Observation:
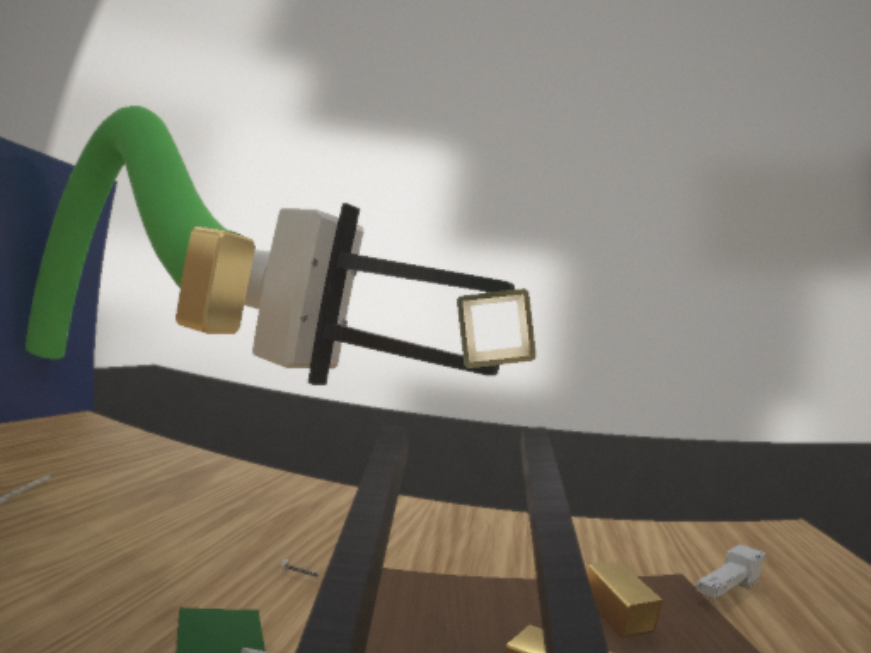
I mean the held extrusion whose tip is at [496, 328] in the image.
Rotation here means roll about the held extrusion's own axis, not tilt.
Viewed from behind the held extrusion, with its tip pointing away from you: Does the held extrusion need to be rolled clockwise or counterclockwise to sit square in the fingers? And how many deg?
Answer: counterclockwise, 17°

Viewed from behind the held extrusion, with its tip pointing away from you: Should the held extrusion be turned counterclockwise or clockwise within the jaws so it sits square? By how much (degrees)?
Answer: counterclockwise, 17°

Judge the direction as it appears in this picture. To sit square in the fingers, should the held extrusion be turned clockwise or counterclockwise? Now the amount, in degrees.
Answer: clockwise, 17°

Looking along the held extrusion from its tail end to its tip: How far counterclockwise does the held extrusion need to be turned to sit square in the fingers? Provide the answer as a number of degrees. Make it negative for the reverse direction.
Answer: 17
